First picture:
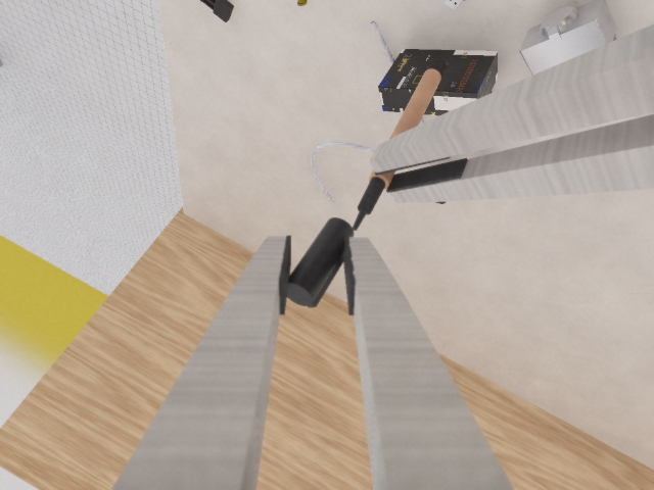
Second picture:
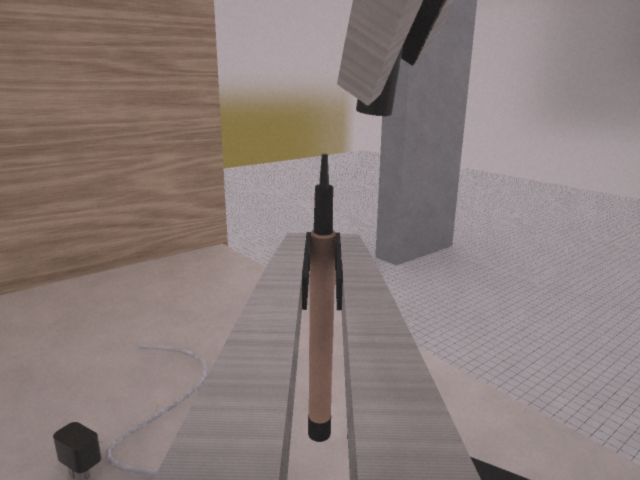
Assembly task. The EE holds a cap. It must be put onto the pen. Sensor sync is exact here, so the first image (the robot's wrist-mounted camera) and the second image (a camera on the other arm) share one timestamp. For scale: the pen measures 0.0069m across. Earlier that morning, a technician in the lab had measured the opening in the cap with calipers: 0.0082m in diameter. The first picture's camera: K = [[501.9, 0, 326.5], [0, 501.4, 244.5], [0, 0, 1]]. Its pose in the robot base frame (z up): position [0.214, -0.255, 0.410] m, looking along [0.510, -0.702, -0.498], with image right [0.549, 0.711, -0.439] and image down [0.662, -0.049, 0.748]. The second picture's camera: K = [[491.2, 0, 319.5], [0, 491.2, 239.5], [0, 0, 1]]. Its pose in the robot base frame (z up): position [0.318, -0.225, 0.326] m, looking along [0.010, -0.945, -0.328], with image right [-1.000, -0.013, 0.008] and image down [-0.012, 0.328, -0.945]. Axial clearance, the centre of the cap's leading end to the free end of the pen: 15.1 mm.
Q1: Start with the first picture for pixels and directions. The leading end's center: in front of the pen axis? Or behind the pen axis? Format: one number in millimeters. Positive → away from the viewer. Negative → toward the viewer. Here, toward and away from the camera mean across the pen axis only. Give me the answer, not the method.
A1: -17.1
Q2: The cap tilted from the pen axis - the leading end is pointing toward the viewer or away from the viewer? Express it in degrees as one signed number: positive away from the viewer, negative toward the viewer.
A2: 4
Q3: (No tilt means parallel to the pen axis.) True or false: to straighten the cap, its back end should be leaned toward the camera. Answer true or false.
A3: false
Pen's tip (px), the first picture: [354, 229]
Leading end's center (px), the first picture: [340, 228]
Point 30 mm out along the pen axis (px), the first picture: [324, 287]
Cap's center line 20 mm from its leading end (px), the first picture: [314, 267]
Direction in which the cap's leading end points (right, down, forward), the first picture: [0.44, -0.67, 0.60]
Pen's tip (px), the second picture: [324, 154]
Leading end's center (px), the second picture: [373, 112]
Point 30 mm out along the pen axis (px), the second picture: [326, 57]
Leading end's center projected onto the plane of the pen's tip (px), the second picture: [370, 162]
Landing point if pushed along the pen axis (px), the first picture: [356, 199]
